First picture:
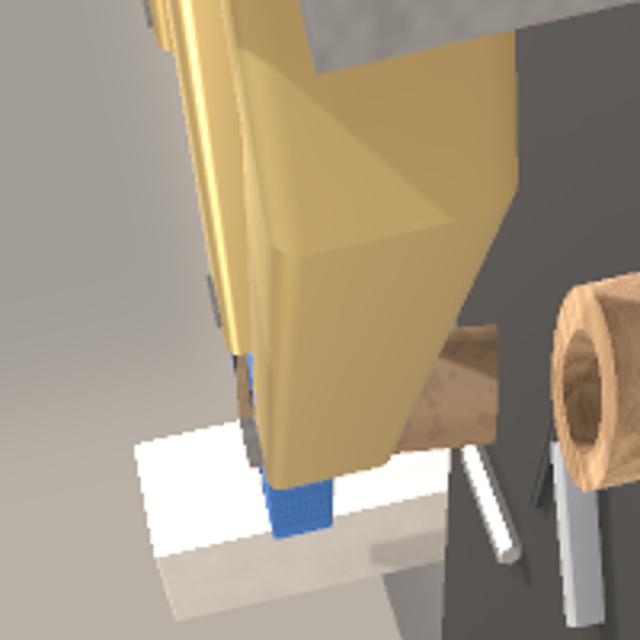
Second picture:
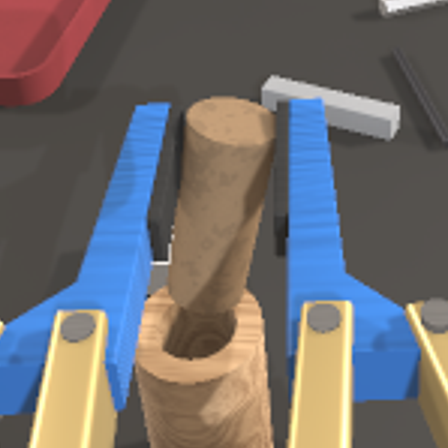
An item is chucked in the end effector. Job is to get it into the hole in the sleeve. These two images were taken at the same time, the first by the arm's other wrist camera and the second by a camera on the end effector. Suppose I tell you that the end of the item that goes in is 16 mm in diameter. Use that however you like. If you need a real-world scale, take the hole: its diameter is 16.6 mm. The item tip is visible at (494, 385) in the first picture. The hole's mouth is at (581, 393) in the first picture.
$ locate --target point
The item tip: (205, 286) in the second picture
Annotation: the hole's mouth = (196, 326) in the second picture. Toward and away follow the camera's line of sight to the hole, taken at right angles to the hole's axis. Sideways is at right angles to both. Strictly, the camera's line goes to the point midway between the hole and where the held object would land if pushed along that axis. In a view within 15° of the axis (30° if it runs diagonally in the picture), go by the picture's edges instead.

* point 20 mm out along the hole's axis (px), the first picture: (452, 423)
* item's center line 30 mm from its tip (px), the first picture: (296, 403)
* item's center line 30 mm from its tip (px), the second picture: (227, 156)
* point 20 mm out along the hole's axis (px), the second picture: (186, 254)
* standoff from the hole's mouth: 1.31 cm
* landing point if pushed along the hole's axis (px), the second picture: (211, 332)
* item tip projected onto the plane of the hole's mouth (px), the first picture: (580, 366)
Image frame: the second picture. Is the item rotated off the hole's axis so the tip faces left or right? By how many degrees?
left, 14 degrees
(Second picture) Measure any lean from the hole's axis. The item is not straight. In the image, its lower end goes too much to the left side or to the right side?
left
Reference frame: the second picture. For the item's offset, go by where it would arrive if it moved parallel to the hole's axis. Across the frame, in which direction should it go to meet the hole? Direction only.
left
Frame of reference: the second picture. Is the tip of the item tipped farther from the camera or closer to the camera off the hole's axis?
closer
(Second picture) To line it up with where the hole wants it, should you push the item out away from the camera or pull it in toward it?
Push out
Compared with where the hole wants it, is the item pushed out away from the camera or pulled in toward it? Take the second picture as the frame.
Pulled in
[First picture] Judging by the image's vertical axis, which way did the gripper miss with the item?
Up
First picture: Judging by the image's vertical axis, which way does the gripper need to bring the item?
Down
